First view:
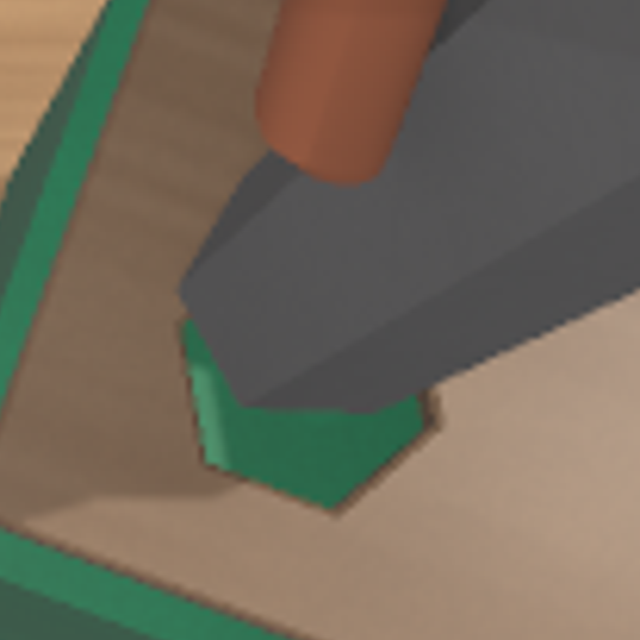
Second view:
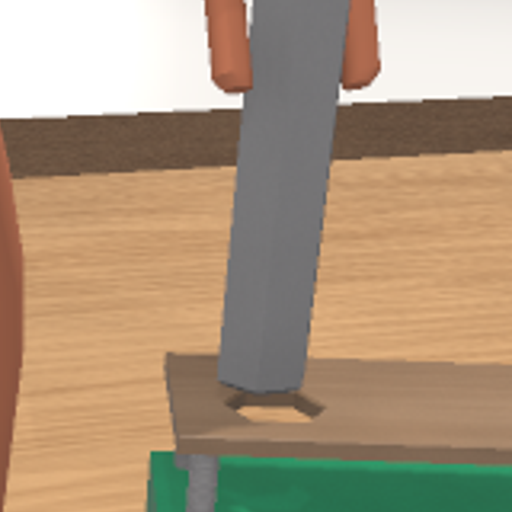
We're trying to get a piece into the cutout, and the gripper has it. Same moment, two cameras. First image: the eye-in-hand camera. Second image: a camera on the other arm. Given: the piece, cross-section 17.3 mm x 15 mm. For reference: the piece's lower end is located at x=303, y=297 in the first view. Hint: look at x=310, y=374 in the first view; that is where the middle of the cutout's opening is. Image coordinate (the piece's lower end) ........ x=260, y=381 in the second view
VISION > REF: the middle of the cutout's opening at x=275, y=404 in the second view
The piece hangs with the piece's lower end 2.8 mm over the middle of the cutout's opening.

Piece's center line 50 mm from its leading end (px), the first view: x=561, y=114
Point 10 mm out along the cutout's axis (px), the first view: x=348, y=352
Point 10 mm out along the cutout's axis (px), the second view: x=281, y=350
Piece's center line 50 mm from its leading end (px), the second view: x=292, y=90
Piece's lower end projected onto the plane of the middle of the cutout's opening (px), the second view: x=258, y=396
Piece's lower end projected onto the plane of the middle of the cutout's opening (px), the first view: x=294, y=304
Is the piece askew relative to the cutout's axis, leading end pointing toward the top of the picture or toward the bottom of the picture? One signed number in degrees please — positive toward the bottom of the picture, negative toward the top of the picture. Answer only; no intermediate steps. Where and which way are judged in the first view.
0
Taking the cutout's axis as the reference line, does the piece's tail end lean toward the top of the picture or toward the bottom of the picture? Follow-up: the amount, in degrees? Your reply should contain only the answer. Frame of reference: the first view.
0°
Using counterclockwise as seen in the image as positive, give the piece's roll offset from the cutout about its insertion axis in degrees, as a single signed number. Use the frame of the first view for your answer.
19
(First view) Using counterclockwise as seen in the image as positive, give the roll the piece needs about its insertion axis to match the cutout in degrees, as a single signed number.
-19
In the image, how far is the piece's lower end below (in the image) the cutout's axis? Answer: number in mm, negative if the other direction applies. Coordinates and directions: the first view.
-5
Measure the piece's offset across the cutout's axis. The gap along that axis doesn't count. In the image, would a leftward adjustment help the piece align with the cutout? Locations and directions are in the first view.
No
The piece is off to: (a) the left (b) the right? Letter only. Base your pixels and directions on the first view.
a
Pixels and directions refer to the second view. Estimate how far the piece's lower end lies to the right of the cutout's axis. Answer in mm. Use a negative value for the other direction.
-3
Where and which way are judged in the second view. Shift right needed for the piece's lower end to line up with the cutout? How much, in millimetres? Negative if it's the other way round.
3
